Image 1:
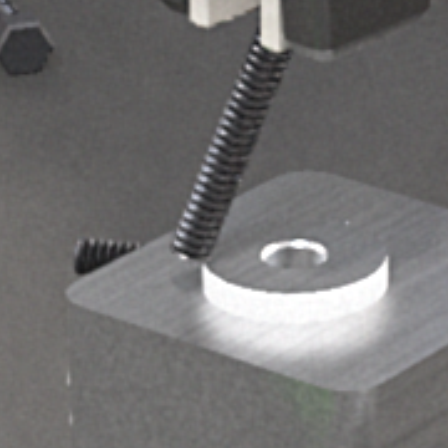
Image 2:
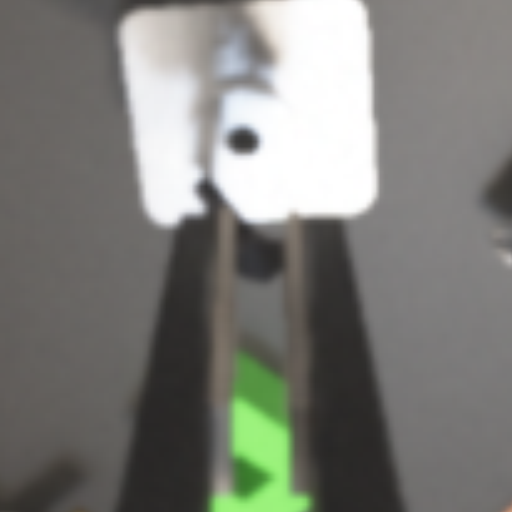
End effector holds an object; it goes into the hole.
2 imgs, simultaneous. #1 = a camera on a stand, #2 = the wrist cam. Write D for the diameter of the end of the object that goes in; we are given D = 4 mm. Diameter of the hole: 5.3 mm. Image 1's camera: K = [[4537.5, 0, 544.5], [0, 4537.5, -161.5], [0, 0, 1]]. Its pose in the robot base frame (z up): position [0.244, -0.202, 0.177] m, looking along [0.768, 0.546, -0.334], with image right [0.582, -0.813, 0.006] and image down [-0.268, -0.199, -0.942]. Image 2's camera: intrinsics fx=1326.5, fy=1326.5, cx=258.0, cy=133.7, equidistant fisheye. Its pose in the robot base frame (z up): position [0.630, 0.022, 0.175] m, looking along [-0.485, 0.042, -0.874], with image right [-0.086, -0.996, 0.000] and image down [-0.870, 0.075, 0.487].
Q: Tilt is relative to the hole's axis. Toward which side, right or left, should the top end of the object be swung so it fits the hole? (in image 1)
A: left
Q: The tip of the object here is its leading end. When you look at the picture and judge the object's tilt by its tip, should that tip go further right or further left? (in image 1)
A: The tip should go further right.
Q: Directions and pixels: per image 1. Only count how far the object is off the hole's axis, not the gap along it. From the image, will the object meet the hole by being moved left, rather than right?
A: No
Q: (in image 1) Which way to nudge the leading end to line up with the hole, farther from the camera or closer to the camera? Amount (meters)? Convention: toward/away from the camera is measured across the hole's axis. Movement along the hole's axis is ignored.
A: Farther, 0.001 m
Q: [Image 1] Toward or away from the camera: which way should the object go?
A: Away from the camera
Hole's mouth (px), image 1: (294, 255)
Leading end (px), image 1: (188, 254)
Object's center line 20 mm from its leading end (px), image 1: (266, 61)
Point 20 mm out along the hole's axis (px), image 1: (291, 49)
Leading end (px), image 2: (203, 187)
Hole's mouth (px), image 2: (243, 142)
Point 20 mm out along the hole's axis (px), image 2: (242, 215)
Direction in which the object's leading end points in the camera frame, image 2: [-0.27, -0.25, 0.93]
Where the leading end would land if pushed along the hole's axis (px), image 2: (204, 185)
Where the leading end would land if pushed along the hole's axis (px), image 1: (188, 262)
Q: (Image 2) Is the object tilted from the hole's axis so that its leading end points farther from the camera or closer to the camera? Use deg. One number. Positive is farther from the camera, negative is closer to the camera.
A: 15
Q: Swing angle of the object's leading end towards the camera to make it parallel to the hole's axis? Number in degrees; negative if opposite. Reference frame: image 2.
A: 15
